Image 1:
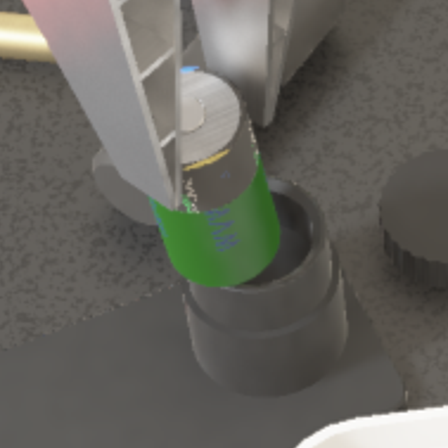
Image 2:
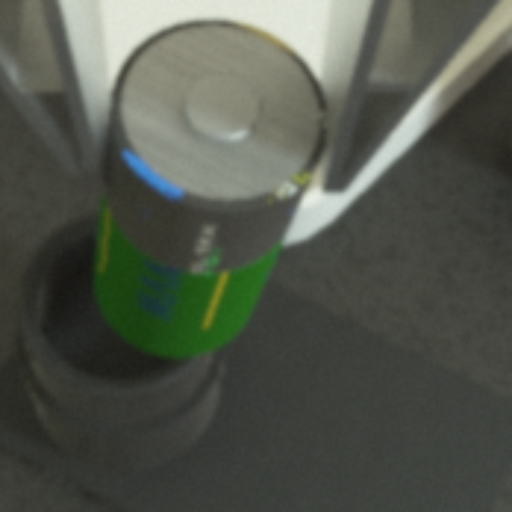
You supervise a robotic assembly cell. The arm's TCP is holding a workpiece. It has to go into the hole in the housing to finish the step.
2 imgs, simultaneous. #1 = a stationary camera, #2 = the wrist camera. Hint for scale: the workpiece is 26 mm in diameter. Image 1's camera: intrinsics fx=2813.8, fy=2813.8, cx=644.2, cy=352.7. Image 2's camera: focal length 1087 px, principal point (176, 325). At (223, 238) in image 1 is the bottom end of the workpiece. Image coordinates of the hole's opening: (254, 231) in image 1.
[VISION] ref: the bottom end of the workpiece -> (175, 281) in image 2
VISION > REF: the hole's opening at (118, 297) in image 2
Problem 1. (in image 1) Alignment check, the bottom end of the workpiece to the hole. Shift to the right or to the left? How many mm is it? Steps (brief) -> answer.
Tip at (223, 238), hole at (254, 231)
Gap along the axis ≈ 7.5 mm
Pushed straight in, it lands at (227, 257)
Its miss has a component of 31.0 px to the left
Scale that way ≈ 4.37 px/mm
Offset = 31.0 / 4.37 = 7.1 mm
=> Right, 7.1 mm

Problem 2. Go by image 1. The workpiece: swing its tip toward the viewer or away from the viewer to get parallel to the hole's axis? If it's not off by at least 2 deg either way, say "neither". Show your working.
Tip at (223, 238)
50 mm back along its center line: (185, 117)
If it were straight, that would be at (200, 102)
The difference has a component of 11.8 px toward the viewer
At about 3.68 px/mm, that's 11.8 / 3.68 = 3.2 mm
Its tail end leans asin(3.2 / 50) = 4° that way, so its tip points away from the viewer
=> Toward

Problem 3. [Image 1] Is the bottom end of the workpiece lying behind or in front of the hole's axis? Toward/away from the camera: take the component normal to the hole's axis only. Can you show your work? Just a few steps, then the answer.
Image 1: tip at (223, 238), hole at (254, 231)
Image 2: tip at (175, 281), hole at (118, 297)
Let g be the gap along the axis, d the offset away from image 1's camera, and s the offset to the right in image 1
s ≈ -7.1 mm
In image 1 it looks -0.6 mm out along the axis: 0.59 g + 0.81 d + 0.01 s = -0.6
In image 2 it looks 1.7 mm out along the axis: 0.39 g - 0.6 d + 0.69 s = 1.7
Solving: g = 7.5 mm, d = -6.1 mm
=> In front

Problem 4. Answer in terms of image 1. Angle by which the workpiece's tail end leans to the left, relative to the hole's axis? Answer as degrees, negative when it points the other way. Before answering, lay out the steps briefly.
Tip at (223, 238)
50 mm back along its center line: (185, 117)
If it were straight, that would be at (200, 102)
The difference has a component of 17.4 px to the left
At about 4.75 px/mm, that's 17.4 / 4.75 = 3.7 mm
Its tail end leans asin(3.7 / 50) = 4° that way, so its tip points to the right
=> 4

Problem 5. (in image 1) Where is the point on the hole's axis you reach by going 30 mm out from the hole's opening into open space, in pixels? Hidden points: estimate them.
(242, 152)

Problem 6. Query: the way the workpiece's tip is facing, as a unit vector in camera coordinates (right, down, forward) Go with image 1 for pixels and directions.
[0.03, 0.48, 0.88]

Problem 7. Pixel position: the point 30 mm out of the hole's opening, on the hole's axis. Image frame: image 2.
(109, 214)

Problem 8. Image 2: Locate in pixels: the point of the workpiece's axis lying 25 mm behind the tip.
(194, 208)

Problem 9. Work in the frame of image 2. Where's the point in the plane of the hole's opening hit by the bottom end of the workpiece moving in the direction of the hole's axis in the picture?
(174, 299)
